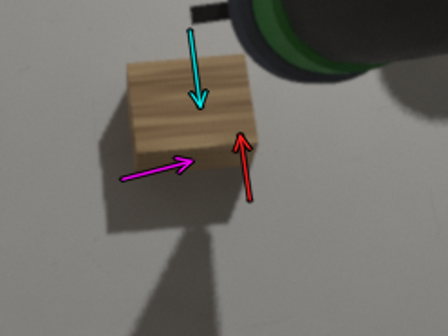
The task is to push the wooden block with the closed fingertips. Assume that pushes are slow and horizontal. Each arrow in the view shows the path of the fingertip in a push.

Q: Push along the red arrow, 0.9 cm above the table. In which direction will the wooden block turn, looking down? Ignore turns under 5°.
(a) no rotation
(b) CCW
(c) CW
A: b
